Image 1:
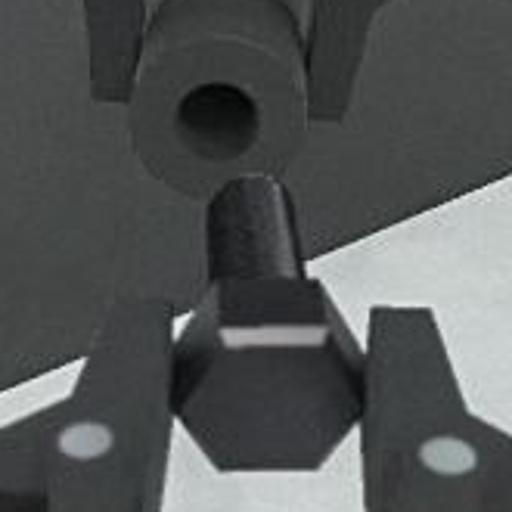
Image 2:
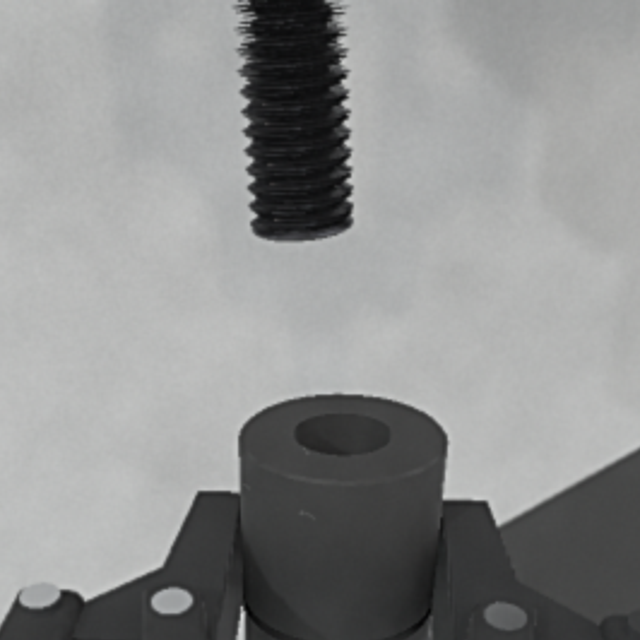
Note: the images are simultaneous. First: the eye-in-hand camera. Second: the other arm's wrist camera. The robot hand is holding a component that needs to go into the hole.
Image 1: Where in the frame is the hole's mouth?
(217, 122)

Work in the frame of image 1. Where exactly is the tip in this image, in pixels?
(250, 212)

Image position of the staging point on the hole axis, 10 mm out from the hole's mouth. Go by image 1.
(214, 153)

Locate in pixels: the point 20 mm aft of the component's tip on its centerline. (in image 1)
(258, 293)

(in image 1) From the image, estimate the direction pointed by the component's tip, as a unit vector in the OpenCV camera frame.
[-0.01, -0.60, 0.80]

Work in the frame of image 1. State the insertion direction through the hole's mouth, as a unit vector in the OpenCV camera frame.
[0.06, -0.60, 0.80]

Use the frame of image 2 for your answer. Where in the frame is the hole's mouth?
(342, 433)

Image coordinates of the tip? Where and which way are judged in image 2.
(302, 228)

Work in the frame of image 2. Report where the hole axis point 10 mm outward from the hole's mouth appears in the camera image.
(345, 357)

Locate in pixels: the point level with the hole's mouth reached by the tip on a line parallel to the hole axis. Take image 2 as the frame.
(300, 430)

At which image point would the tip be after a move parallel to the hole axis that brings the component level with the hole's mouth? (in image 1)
(252, 130)

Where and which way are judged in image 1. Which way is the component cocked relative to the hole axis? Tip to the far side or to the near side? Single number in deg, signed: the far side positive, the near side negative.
0

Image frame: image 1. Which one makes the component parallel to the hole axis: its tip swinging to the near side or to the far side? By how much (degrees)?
0 degrees

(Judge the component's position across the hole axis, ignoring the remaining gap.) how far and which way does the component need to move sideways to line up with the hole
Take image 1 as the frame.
5.3 mm left

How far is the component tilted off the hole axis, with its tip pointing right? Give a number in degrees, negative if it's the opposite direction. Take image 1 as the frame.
-4

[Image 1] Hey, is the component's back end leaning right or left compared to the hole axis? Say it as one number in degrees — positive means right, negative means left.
4

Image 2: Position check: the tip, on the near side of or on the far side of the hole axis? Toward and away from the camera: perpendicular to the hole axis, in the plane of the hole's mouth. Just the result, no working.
far side

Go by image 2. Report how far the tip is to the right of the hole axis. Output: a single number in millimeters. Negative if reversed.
-5.3

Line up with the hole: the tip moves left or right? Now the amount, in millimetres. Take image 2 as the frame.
5.3 mm right
